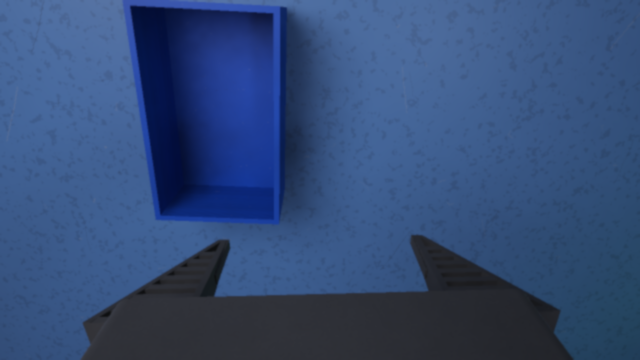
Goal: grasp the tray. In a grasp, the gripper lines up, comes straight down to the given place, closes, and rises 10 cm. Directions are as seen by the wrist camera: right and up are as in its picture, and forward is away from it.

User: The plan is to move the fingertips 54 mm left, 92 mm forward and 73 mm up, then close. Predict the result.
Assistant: It's held firmly, and lifts cleanly.
